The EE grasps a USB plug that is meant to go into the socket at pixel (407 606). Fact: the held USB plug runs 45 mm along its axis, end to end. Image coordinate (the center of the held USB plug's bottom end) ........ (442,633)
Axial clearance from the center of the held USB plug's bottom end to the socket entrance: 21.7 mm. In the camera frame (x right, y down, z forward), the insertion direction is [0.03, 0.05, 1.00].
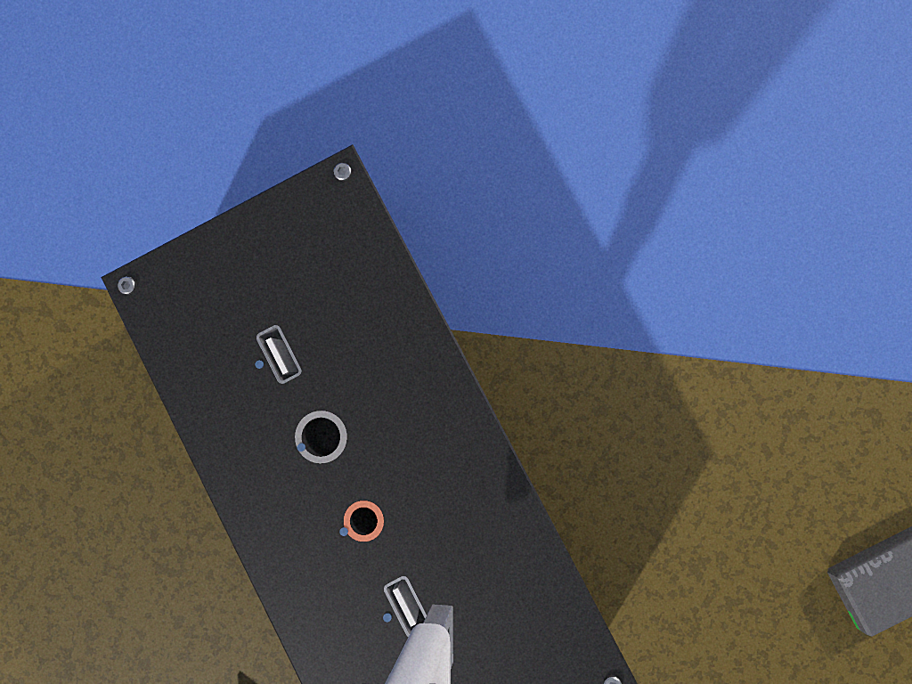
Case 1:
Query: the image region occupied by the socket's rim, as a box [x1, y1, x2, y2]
[385, 578, 428, 635]
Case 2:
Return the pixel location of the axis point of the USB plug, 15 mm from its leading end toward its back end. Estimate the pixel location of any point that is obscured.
(427,670)
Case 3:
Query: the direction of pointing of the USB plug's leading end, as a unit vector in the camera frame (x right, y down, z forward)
[0.16, -0.02, 0.99]
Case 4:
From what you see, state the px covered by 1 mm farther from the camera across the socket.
4.2
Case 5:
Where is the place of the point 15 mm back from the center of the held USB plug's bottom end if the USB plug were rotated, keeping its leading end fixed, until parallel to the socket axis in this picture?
(438,665)
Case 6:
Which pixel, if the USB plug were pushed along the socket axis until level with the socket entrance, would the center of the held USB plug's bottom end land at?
(446,597)
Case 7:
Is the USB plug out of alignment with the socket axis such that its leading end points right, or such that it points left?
right
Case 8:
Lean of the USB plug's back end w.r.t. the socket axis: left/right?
left
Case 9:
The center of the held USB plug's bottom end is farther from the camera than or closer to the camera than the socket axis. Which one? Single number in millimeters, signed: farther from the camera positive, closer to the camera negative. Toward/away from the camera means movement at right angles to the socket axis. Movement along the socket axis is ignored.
-4.2
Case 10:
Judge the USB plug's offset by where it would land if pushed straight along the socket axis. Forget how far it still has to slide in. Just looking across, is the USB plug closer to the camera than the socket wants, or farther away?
closer
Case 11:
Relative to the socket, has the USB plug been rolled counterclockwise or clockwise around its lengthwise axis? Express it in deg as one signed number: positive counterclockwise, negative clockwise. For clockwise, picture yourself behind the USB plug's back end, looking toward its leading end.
-28
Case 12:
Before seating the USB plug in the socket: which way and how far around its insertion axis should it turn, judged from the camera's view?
counterclockwise 28°
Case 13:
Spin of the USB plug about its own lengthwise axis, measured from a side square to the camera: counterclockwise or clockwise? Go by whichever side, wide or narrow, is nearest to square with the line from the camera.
counterclockwise
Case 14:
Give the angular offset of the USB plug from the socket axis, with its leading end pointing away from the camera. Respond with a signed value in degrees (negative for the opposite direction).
-6
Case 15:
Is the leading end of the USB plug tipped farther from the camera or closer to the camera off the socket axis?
closer
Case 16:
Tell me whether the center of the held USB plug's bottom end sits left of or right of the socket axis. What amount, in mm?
right, 8.9 mm
